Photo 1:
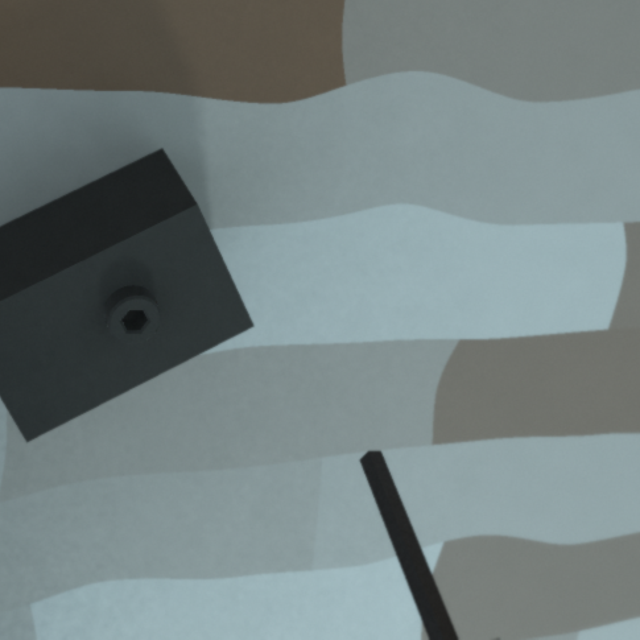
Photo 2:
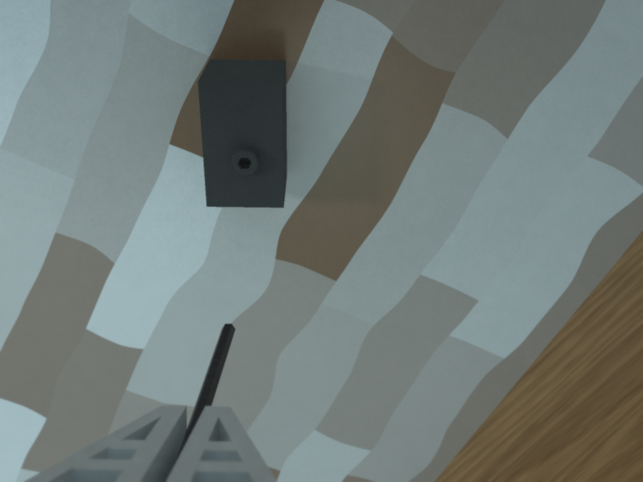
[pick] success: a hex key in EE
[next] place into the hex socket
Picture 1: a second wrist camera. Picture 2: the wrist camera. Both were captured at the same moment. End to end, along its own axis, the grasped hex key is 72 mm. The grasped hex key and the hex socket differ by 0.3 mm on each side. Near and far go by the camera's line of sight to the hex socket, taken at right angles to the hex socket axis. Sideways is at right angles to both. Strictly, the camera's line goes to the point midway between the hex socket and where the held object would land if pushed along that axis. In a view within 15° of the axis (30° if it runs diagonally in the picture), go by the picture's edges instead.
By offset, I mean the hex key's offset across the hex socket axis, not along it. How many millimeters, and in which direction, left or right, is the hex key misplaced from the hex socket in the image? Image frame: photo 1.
19.1 mm, right

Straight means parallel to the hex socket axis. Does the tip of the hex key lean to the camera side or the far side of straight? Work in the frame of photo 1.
It leans to the camera side, by 2.3°.

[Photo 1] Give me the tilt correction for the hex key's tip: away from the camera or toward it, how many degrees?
Away from the camera, 2.3°

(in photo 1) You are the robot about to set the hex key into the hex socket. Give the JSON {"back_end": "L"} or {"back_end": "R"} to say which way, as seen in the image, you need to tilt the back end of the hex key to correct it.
{"back_end": "R"}

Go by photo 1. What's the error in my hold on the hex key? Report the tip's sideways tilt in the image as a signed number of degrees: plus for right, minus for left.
7.1°

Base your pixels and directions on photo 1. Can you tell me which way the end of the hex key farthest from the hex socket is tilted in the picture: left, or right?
Left
